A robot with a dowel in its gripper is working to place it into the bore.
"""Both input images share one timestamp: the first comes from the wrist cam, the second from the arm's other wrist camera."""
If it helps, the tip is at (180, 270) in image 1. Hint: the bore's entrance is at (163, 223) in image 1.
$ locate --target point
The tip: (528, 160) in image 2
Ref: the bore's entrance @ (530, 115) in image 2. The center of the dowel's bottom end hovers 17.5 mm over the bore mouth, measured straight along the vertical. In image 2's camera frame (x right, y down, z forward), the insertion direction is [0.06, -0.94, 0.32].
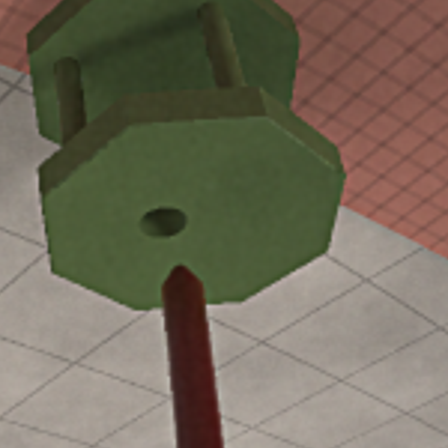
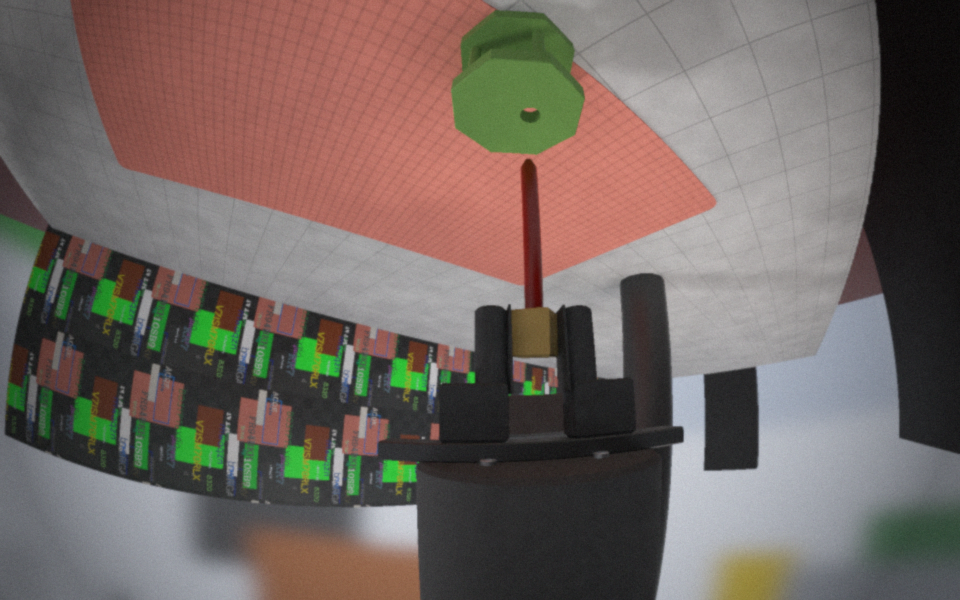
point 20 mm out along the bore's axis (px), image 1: (178, 315)
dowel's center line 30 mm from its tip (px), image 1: (198, 425)
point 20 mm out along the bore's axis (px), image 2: (531, 149)
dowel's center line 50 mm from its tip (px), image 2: (533, 280)
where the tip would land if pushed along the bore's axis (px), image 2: (527, 130)
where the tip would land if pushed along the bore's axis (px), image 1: (165, 189)
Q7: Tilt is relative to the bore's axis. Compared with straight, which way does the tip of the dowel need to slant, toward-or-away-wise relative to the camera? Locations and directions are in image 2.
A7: Away from the camera
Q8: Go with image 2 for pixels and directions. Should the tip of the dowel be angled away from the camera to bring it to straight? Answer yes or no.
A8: yes
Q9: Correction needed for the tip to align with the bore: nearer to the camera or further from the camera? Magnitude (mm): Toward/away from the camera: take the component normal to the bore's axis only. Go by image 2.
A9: nearer, 9.0 mm
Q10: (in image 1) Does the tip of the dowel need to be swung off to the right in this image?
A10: No.
